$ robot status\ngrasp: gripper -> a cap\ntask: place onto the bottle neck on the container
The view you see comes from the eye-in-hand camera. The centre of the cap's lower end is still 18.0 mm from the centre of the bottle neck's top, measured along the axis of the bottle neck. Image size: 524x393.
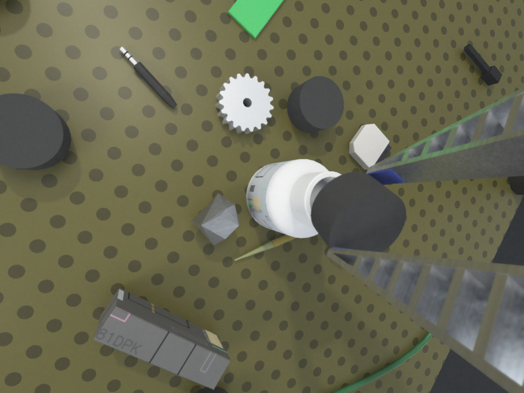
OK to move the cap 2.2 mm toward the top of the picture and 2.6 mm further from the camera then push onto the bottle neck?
Not yet. Swing the cap's tail end 27 degrees toward the top of the picture, pivoting on its leading end. Then make that move, and slide it straight on.
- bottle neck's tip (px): (330, 200)
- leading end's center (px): (345, 206)
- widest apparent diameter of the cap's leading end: 77 px
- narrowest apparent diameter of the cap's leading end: 56 px
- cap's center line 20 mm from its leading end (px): (366, 226)
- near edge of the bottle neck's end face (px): (306, 198)
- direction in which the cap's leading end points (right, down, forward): [-0.27, -0.48, 0.83]
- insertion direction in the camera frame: [-0.37, -0.04, 0.93]
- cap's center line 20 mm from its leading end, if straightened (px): (371, 209)
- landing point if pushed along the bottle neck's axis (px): (326, 204)
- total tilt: 27 degrees
